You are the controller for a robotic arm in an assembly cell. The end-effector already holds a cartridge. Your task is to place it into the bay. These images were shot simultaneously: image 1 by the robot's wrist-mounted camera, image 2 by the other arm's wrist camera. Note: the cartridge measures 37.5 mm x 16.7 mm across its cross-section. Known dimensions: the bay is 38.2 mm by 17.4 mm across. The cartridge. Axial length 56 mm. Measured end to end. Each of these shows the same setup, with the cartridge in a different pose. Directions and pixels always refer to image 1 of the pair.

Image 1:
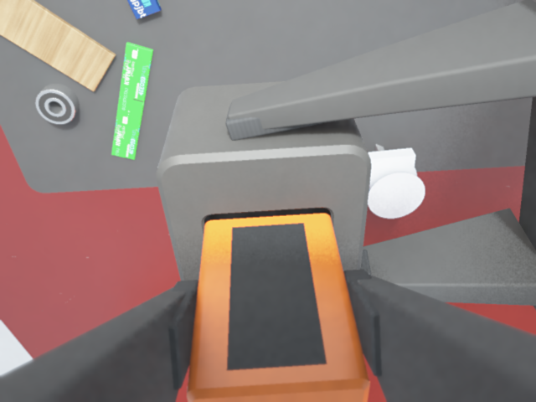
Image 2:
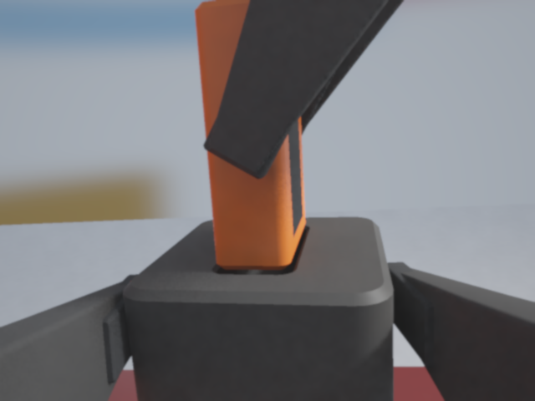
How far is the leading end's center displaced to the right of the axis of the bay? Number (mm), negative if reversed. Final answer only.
0.0
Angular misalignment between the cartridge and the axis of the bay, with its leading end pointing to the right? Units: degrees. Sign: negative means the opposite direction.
0
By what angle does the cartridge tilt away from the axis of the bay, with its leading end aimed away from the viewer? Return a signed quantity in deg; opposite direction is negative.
0
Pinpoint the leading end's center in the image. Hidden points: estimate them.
[268, 235]
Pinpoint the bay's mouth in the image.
[268, 234]
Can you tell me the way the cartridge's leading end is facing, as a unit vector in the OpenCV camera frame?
[-0.04, -0.61, 0.79]

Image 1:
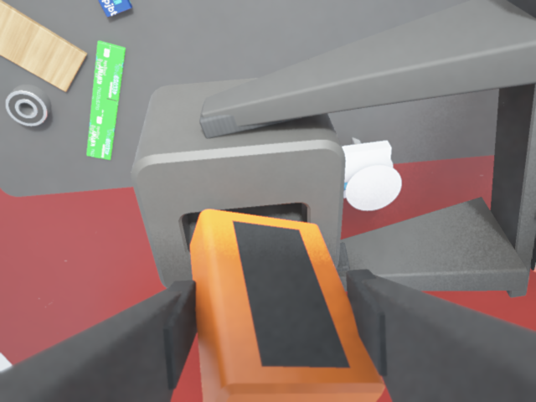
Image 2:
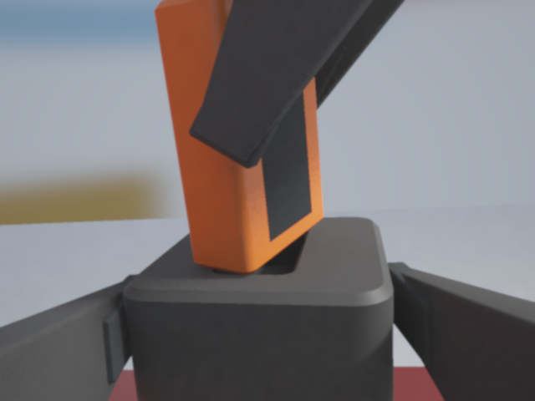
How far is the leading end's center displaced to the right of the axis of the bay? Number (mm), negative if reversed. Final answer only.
+2.4
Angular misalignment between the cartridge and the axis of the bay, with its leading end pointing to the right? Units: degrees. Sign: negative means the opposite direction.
-6
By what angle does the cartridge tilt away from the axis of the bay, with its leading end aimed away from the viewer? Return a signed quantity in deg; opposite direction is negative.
-1
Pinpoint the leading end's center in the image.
[254, 234]
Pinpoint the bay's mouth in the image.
[246, 231]
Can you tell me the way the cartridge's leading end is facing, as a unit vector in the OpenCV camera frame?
[-0.19, -0.62, 0.76]

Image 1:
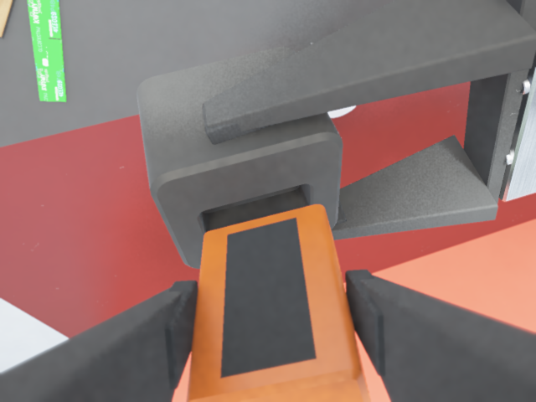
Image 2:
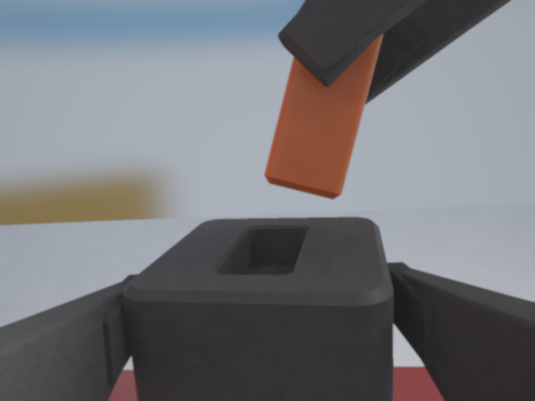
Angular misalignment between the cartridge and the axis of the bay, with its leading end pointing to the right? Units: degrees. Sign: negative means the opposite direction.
+10
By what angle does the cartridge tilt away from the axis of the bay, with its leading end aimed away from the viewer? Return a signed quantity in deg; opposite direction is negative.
+17
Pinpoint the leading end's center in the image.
[268, 234]
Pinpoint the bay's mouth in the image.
[257, 213]
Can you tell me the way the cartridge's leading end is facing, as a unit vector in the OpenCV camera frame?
[-0.04, -0.61, 0.79]

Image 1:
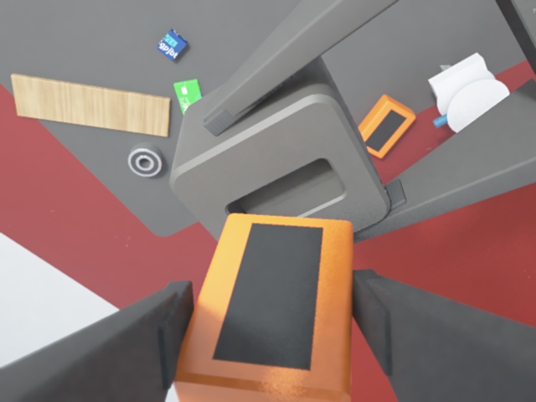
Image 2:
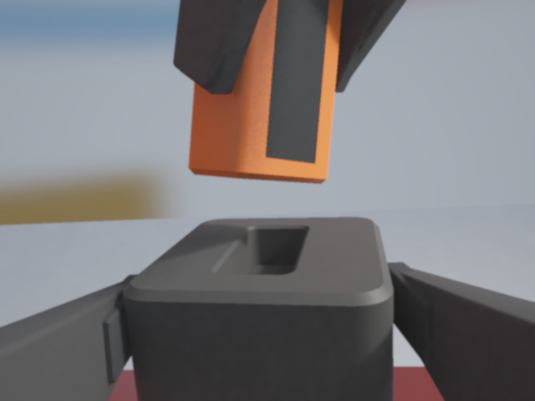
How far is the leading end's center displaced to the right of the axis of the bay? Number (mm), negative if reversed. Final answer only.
0.0
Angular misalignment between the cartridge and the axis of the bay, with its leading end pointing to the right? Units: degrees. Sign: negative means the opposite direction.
+12
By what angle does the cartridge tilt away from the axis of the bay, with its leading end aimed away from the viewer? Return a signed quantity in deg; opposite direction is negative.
+2
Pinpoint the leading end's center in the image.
[290, 235]
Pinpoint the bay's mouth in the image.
[285, 201]
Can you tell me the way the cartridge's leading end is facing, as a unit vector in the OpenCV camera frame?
[0.16, -0.60, 0.79]

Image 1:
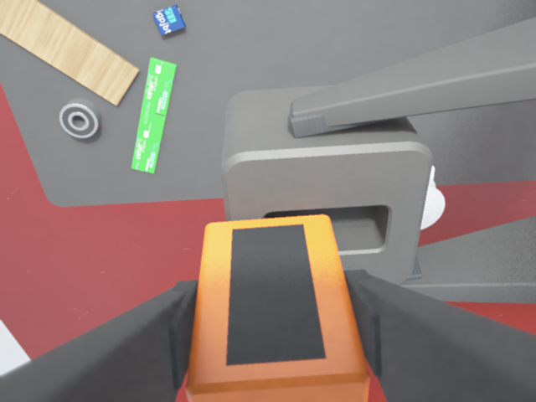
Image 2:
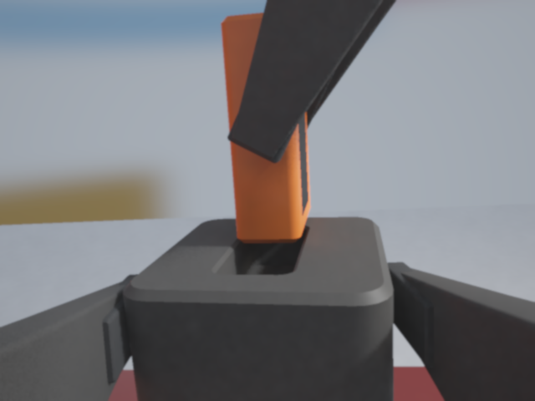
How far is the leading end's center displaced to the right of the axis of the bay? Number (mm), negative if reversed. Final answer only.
-17.8
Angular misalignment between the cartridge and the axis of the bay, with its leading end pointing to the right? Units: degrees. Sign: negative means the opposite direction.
0
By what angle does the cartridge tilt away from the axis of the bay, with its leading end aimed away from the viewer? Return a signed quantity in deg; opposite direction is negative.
0
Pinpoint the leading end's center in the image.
[268, 237]
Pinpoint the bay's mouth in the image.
[326, 232]
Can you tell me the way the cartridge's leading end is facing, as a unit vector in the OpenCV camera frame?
[-0.04, -0.57, 0.82]
